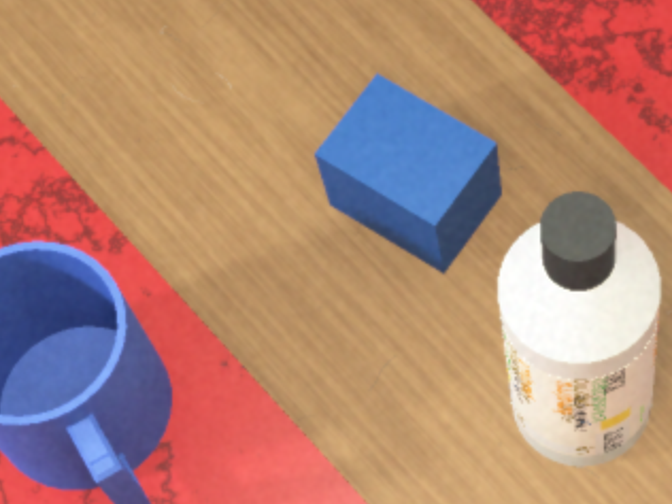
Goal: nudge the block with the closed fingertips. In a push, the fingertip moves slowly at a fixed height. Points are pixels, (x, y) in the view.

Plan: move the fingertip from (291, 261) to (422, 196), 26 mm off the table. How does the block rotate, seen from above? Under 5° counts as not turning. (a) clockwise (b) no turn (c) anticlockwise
c
